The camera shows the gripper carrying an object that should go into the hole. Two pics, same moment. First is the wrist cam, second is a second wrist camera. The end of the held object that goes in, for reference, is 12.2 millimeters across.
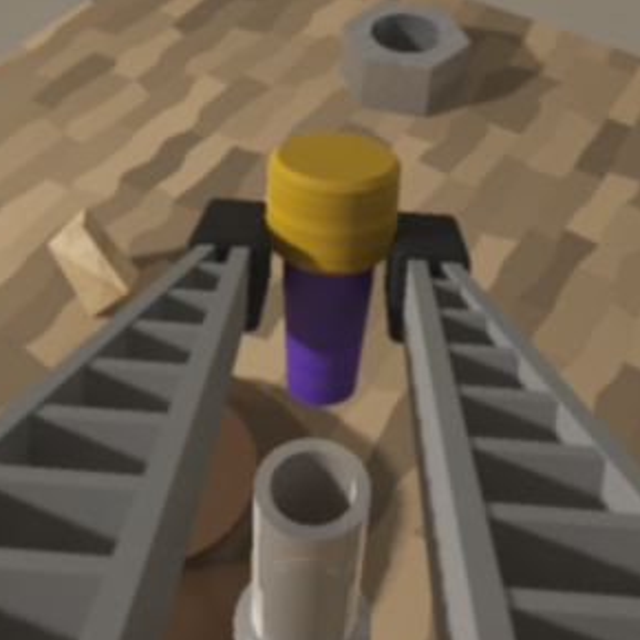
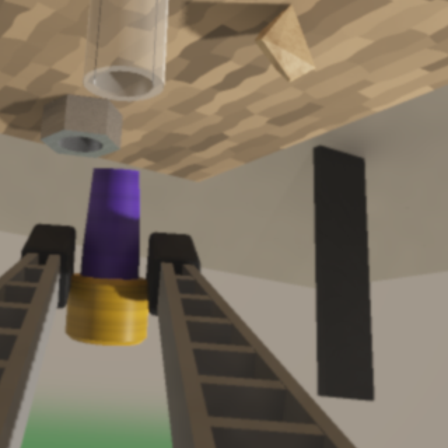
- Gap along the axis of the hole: 17 mm
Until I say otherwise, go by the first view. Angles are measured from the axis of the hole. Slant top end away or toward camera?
toward
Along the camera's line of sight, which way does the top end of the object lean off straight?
Away from the camera
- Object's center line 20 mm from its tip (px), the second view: [110, 265]
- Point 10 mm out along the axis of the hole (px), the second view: [120, 128]
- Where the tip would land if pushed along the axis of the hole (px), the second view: [121, 94]
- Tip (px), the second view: [116, 169]
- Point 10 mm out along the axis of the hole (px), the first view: [315, 445]
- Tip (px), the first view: [321, 384]
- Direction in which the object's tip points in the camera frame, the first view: [-0.05, 0.91, 0.40]
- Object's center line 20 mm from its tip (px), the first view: [329, 259]
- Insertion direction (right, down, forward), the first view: [-0.04, 0.78, 0.62]
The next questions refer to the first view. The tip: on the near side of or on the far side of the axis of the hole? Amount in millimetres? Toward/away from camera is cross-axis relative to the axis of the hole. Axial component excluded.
5 mm to the far side
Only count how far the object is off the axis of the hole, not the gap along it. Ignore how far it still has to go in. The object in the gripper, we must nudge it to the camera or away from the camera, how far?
To the camera, 5 mm.
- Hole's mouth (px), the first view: [312, 487]
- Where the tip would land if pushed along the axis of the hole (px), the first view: [316, 459]
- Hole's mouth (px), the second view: [123, 84]
